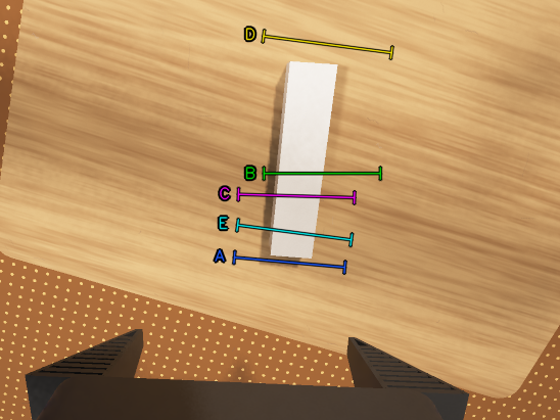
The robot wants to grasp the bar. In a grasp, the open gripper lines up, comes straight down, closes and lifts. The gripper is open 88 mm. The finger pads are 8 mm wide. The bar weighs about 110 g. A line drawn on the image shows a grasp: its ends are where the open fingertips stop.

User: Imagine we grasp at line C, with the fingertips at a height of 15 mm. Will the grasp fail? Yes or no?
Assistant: No
